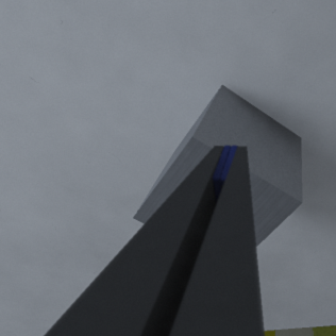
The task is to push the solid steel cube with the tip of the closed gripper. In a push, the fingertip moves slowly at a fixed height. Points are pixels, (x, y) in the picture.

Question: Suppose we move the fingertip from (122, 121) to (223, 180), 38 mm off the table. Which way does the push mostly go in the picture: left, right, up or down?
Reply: right

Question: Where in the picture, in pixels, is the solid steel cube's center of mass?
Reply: (228, 172)

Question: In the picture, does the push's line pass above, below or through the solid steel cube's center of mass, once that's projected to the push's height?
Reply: Through it

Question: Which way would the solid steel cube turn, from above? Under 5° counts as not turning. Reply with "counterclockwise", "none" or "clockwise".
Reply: none
